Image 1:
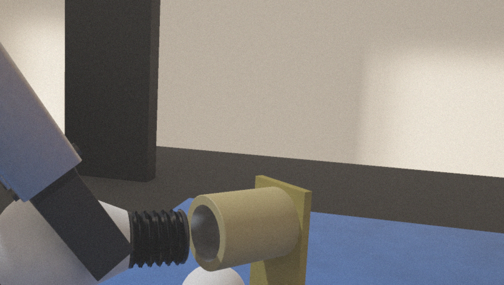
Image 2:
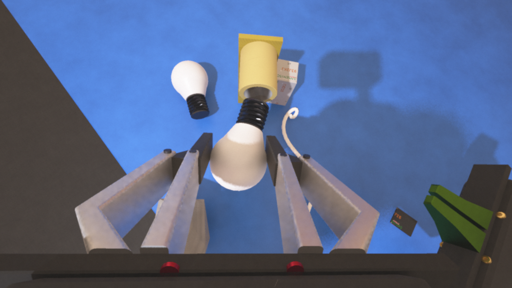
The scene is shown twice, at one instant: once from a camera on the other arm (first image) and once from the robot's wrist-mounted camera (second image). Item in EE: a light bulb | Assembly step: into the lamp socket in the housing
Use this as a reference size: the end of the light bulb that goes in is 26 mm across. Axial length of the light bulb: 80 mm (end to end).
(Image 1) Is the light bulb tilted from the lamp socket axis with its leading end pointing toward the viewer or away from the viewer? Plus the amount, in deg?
Toward, 13°

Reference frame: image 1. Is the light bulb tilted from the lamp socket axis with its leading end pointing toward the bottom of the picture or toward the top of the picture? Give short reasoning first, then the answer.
Leading end at (183, 236)
50 mm back along its center line: (68, 243)
If it were straight, that would be at (73, 255)
The difference has a component of 12.6 px toward the top of the picture
At about 2.44 px/mm, that's 12.6 / 2.44 = 5.2 mm
Its rear end leans asin(5.2 / 50) = 6° that way, so its leading end points toward the bottom of the picture
Answer: Down
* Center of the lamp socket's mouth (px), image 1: (204, 233)
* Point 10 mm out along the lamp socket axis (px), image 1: (186, 236)
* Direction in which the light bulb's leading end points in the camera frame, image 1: [0.93, 0.01, 0.37]
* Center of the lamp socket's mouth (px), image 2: (257, 94)
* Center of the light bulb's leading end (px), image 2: (256, 104)
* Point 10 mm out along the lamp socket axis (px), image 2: (257, 103)
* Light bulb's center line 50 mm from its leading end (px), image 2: (240, 154)
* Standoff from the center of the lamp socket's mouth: 10.6 mm
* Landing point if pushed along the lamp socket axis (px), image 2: (256, 94)
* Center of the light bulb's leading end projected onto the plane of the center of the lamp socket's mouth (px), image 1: (203, 233)
